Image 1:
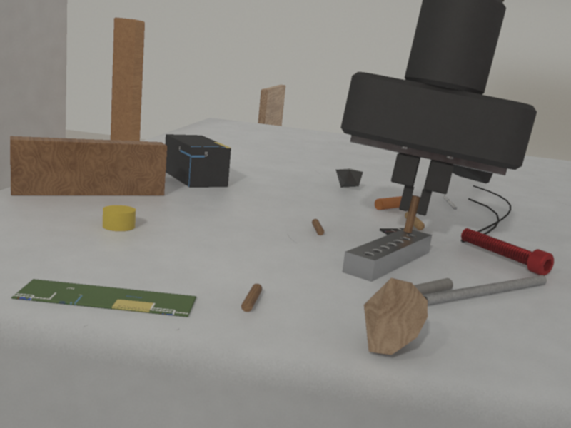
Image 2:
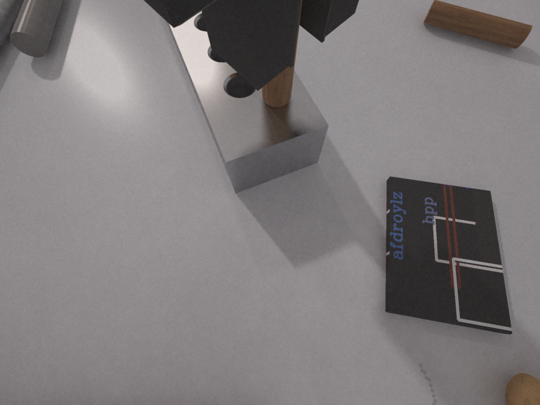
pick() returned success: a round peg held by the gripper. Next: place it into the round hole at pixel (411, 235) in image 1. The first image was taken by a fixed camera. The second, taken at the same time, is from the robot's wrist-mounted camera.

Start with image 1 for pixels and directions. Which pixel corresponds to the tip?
(407, 231)

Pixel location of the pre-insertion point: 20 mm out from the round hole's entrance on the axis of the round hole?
(415, 211)

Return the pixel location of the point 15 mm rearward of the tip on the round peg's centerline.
(412, 213)

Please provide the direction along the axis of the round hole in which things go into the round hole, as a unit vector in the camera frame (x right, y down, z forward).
[-0.11, 0.96, 0.26]

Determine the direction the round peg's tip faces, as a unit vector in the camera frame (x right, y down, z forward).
[-0.20, 0.96, 0.18]

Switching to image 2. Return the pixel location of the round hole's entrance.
(240, 84)

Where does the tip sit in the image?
(276, 94)

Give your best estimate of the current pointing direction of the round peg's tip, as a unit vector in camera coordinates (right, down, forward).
[0.00, 0.27, 0.96]

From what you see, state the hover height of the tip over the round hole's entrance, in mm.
0.5

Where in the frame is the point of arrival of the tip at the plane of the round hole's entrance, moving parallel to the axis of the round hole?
(276, 96)

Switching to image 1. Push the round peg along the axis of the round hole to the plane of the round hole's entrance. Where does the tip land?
(407, 232)

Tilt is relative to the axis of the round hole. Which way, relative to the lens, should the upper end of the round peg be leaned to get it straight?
Toward the lens

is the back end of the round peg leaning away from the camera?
yes

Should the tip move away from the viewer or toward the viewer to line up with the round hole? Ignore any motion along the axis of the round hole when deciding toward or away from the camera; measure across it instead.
toward

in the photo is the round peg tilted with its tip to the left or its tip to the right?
left

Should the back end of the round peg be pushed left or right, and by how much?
Left, 4°
